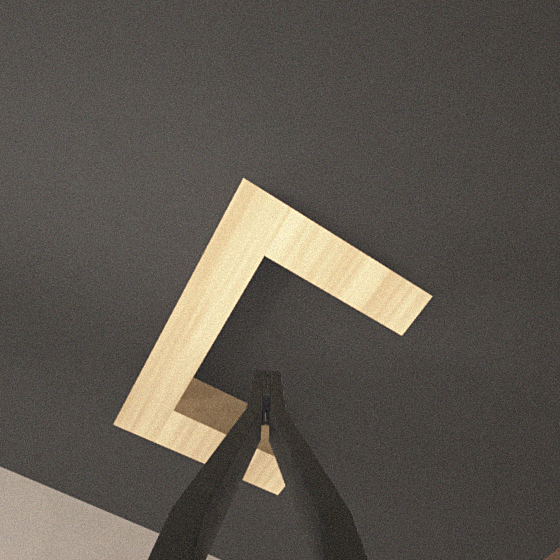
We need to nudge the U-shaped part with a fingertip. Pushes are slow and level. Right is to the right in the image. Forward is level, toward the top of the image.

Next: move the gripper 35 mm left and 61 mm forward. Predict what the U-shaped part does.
It slides along with almost no turn.

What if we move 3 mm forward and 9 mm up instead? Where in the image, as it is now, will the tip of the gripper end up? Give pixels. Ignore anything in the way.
(266, 390)

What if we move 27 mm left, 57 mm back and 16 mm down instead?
(228, 441)

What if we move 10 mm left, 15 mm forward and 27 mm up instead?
(242, 394)
